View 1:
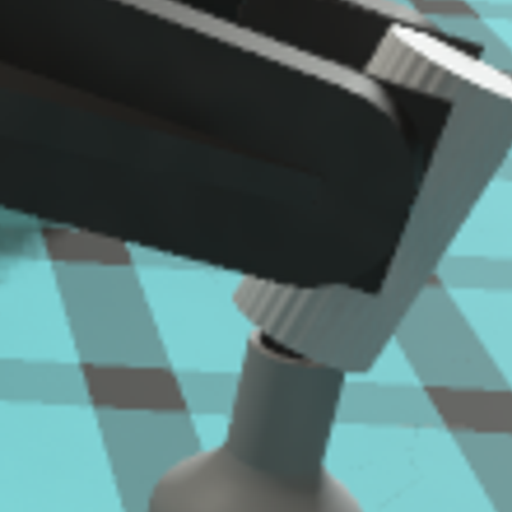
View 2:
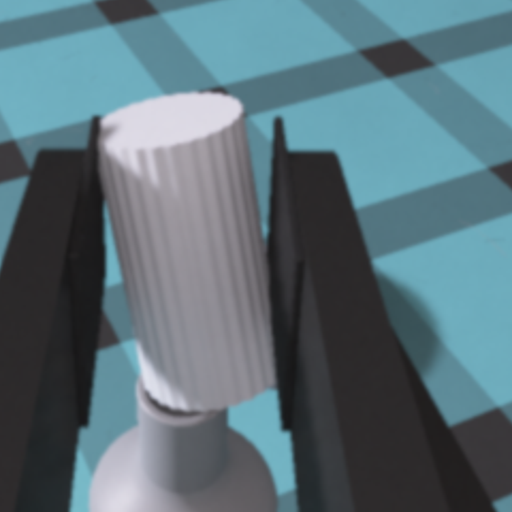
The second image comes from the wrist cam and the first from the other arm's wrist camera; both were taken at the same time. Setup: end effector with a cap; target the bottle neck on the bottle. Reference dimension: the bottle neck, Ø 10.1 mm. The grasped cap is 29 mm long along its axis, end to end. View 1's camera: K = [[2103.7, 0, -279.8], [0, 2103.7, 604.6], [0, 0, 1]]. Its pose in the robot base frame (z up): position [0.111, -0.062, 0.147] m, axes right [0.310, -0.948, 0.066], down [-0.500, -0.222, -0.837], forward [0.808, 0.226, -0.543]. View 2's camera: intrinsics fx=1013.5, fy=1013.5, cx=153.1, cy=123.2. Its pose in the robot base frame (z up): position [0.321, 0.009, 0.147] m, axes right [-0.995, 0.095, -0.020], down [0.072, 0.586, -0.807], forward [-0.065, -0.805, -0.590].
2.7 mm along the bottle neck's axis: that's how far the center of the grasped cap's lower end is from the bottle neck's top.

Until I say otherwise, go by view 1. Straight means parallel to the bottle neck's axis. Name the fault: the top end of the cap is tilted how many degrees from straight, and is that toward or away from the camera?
8.1 degrees away from the camera
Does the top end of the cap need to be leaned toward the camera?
Yes
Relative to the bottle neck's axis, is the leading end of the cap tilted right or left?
left
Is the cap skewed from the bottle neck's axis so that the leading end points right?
no
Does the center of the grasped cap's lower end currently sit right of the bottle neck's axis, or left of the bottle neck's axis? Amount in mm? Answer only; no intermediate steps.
left, 0.1 mm
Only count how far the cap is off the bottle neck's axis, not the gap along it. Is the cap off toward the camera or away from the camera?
toward the camera
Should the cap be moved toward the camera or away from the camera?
away from the camera
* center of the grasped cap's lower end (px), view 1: (301, 331)
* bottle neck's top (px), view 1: (300, 342)
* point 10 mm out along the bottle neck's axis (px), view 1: (322, 250)
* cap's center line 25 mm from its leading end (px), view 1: (442, 102)
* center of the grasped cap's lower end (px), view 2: (213, 368)
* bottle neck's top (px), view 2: (182, 386)
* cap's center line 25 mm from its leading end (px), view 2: (173, 154)
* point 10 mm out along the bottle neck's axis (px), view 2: (182, 322)
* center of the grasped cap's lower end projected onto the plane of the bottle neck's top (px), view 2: (212, 384)
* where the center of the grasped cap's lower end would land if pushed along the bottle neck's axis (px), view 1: (296, 356)
